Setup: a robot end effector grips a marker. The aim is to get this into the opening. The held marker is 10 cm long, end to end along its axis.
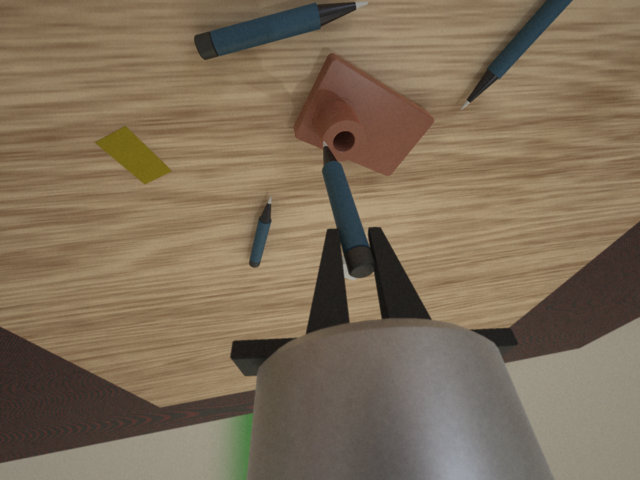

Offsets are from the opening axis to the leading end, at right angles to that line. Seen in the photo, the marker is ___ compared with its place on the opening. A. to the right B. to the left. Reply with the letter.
B
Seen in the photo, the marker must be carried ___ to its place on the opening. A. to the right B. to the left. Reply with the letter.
A
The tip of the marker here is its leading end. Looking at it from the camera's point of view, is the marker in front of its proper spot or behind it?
front
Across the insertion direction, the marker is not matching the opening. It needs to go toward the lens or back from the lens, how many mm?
Back from the lens, 6.6 mm.
